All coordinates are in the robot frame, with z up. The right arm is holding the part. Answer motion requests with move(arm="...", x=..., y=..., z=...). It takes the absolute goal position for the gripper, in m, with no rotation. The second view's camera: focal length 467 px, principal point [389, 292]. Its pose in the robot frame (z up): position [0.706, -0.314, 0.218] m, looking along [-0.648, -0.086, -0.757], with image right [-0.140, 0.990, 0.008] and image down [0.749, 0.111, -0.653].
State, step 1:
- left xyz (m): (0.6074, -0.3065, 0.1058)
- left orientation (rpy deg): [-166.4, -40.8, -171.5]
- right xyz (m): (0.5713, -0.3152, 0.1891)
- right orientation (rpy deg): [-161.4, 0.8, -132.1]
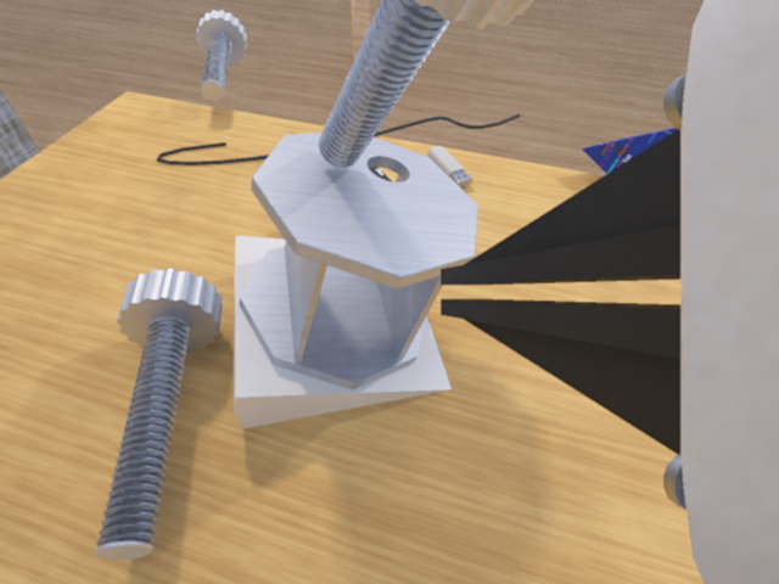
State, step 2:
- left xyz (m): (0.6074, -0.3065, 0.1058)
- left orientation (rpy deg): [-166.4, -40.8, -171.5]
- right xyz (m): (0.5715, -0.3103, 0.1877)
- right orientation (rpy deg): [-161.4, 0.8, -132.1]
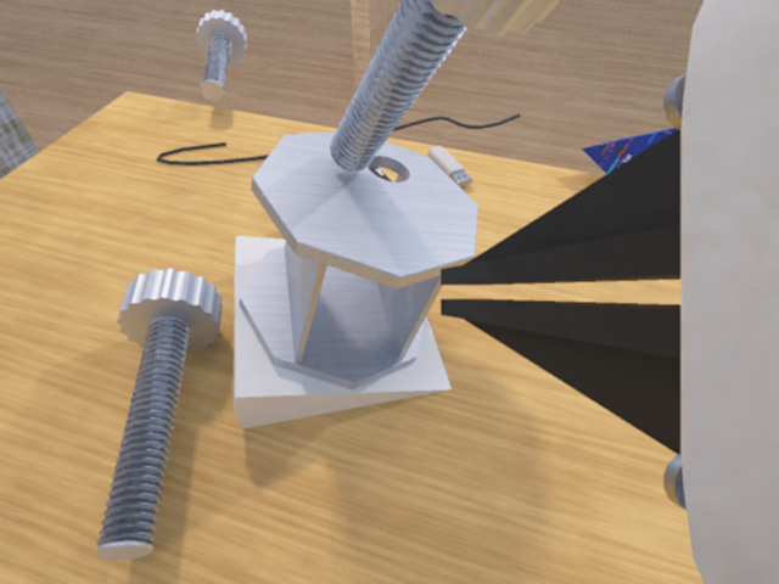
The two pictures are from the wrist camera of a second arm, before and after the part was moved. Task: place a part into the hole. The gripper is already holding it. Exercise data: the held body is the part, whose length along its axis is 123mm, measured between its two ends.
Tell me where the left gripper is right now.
(0.6074, -0.3065, 0.1058)

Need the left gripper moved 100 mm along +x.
move(arm="left", x=0.7074, y=-0.3065, z=0.1058)
